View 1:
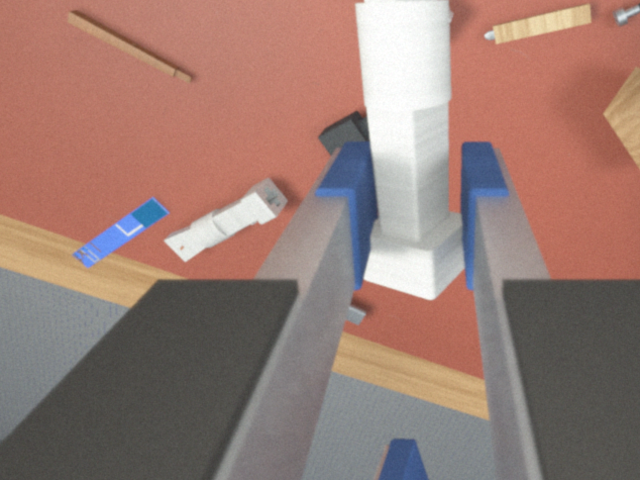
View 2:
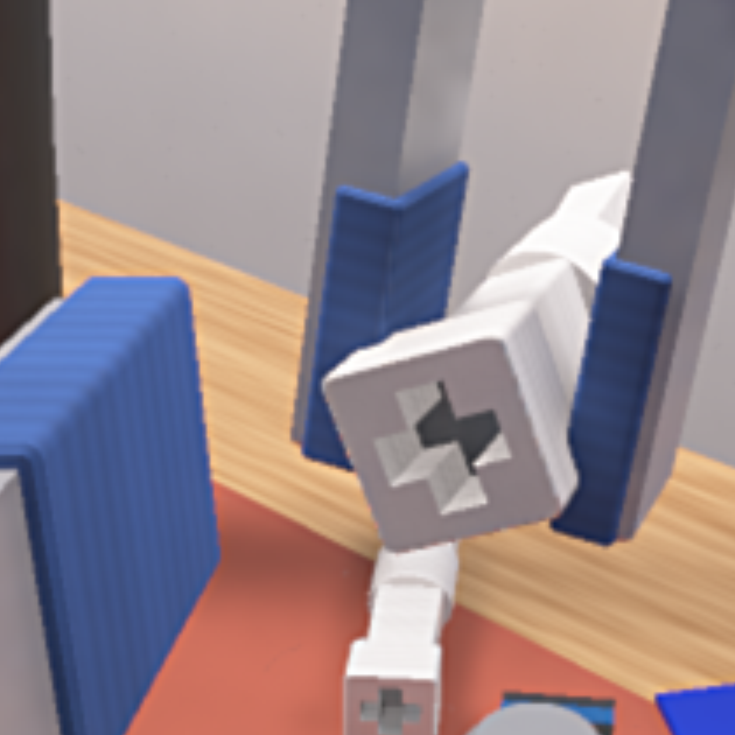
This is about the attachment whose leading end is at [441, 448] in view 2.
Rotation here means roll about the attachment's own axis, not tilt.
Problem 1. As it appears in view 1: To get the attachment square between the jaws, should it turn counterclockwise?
yes

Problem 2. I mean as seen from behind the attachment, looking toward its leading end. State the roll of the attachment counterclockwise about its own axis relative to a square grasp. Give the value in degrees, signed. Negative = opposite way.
-30

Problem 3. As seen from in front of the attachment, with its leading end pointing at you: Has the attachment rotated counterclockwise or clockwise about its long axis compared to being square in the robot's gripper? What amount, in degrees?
30 degrees counterclockwise

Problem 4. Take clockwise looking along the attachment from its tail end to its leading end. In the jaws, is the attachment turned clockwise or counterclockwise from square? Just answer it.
clockwise
